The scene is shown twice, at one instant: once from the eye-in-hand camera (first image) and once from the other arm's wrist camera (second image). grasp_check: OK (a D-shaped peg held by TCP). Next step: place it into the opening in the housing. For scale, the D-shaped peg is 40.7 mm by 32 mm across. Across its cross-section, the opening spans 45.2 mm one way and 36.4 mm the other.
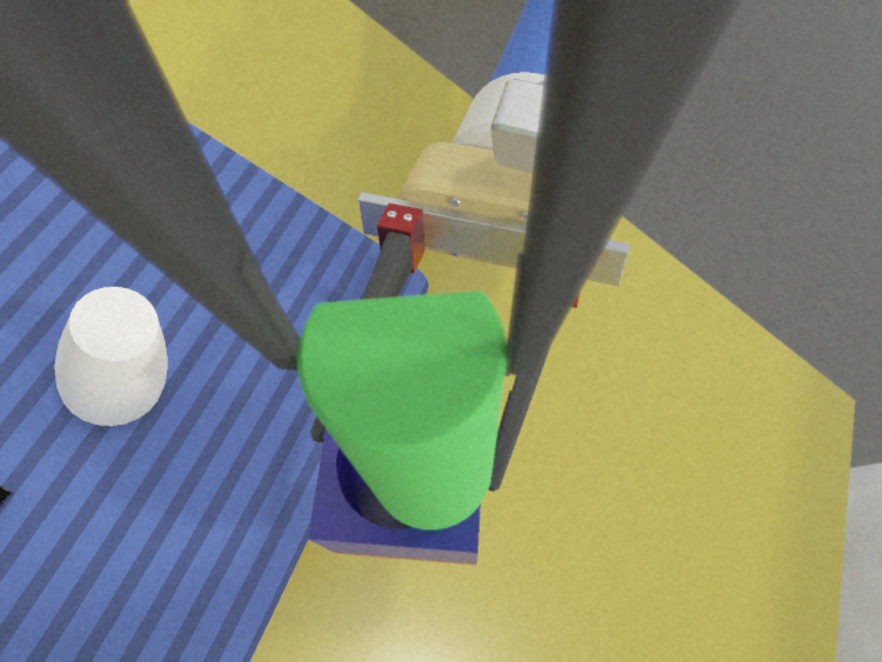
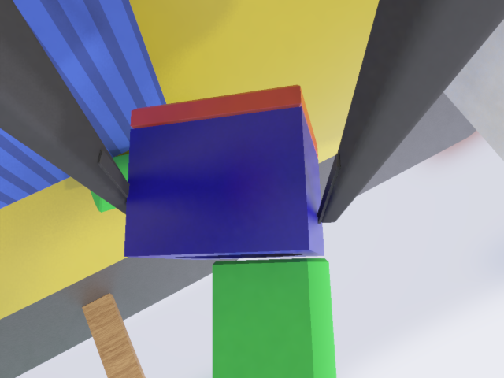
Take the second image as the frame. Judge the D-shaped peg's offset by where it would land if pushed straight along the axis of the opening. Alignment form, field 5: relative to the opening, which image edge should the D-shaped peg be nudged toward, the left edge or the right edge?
Left edge
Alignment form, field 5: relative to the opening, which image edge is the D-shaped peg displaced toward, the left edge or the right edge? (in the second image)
Right edge
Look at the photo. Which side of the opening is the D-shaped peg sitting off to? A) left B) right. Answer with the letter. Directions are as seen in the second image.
B
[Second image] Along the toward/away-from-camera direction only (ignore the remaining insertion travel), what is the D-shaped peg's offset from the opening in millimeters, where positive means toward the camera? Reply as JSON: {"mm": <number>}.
{"mm": 0.7}
